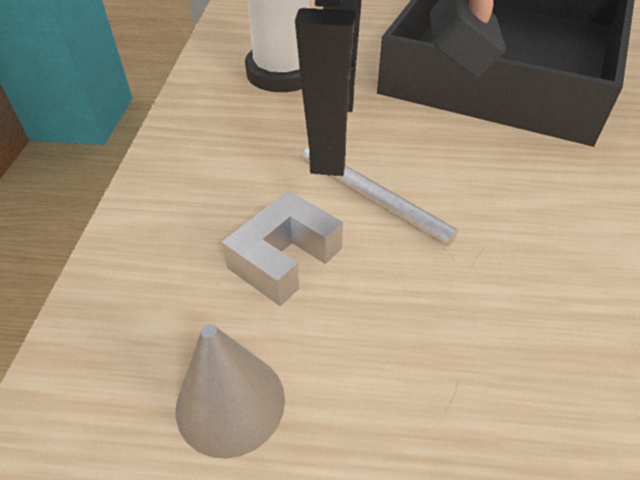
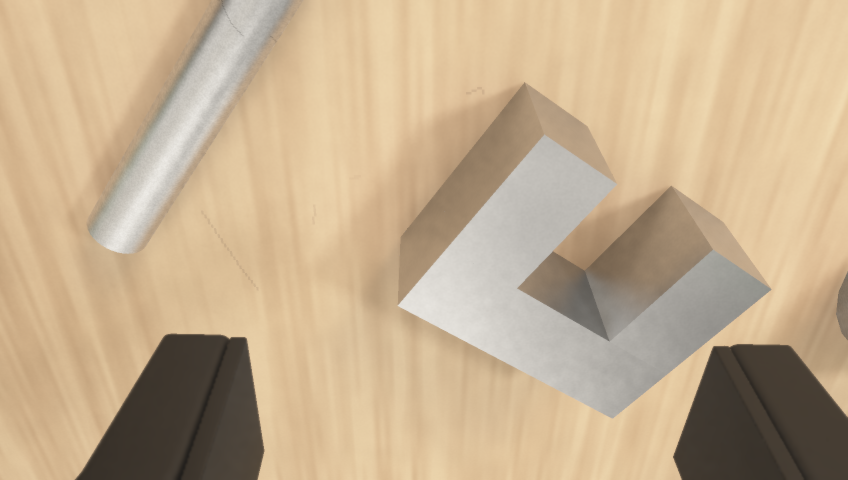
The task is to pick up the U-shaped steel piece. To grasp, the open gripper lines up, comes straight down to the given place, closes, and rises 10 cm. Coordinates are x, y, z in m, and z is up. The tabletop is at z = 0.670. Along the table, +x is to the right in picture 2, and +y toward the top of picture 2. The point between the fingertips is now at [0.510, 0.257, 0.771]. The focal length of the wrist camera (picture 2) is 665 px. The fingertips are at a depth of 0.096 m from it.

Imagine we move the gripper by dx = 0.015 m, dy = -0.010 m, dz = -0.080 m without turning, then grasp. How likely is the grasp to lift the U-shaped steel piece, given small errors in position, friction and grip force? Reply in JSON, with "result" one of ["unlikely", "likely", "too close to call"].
{"result": "too close to call"}

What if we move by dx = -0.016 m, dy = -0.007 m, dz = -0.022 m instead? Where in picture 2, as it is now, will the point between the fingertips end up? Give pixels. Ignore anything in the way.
[377, 334]

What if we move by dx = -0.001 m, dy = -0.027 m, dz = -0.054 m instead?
[451, 305]

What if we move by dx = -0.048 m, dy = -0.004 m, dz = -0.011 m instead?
[172, 367]

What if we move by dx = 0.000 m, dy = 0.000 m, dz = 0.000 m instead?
[471, 399]

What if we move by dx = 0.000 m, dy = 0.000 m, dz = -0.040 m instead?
[460, 245]

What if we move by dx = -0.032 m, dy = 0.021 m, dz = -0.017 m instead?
[259, 217]
